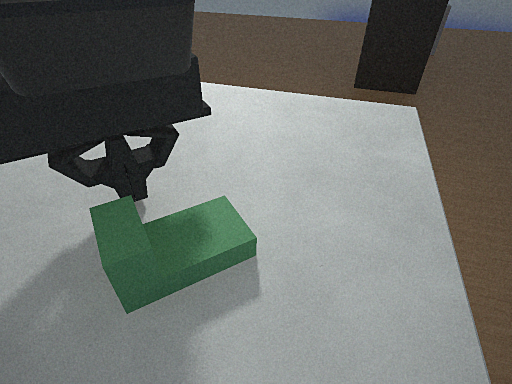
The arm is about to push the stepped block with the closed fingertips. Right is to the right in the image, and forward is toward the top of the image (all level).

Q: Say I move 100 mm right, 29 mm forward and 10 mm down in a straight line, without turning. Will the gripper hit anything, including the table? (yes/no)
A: yes
